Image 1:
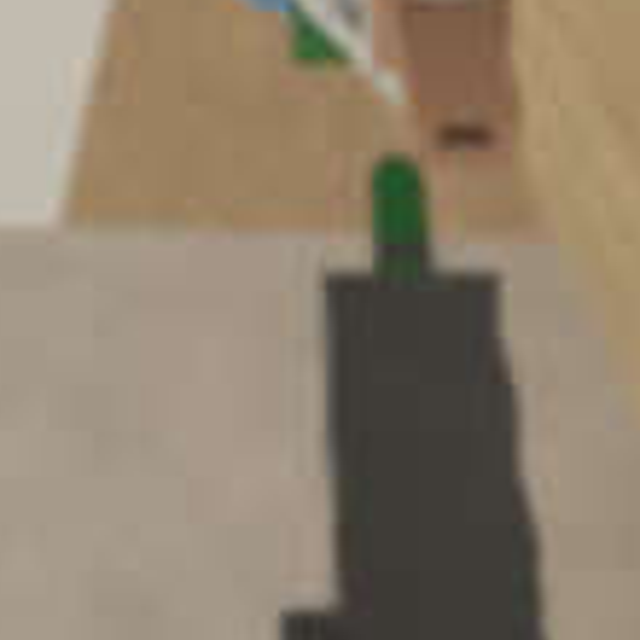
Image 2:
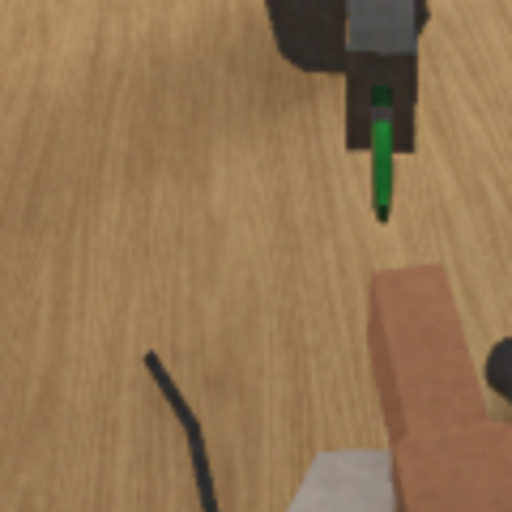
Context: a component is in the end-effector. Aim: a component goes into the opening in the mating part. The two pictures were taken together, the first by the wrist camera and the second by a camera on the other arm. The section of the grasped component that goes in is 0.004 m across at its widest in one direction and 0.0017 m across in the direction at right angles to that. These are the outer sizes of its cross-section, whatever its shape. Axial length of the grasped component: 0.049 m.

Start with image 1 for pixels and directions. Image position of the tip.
(394, 158)
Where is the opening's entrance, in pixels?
(466, 137)
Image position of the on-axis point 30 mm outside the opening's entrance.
(540, 499)
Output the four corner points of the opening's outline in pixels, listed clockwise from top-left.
(437, 127), (496, 125), (495, 148), (437, 149)
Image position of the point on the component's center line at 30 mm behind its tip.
(436, 614)
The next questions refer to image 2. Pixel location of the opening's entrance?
(404, 303)
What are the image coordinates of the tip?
(383, 214)
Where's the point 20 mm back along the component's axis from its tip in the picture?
(379, 29)
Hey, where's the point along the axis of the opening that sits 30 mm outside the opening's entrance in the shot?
(333, 28)
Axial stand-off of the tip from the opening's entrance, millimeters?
3.5 mm
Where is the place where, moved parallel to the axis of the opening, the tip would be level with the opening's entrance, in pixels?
(393, 253)
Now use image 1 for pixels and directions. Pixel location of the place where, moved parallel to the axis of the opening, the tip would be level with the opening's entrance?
(389, 126)
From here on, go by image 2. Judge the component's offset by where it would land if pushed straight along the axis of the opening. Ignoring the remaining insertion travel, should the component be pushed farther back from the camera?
Yes.
